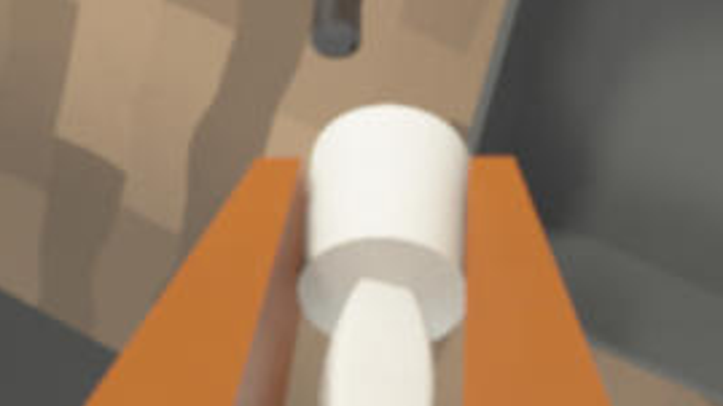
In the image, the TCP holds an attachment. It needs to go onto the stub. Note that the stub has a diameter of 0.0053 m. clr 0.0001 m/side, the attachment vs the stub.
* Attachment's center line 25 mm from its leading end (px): (379, 360)
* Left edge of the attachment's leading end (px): (312, 159)
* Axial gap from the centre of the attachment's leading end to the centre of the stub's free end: 15 mm
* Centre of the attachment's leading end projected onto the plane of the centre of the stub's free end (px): (392, 61)
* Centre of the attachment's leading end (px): (391, 163)

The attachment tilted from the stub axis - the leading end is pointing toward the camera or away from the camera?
Away
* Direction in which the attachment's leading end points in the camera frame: [0.02, -0.74, 0.67]
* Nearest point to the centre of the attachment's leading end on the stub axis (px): (330, 150)

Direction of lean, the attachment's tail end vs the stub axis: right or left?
Left

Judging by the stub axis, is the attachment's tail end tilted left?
Yes
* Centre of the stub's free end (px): (335, 48)

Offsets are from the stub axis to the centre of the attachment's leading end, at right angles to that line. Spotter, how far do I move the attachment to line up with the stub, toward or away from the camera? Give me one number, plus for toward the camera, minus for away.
+2 mm

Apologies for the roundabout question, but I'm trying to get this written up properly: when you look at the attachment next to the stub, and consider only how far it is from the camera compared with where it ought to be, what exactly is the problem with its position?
It's too far from the camera
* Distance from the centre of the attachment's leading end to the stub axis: 6 mm
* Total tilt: 3 deg
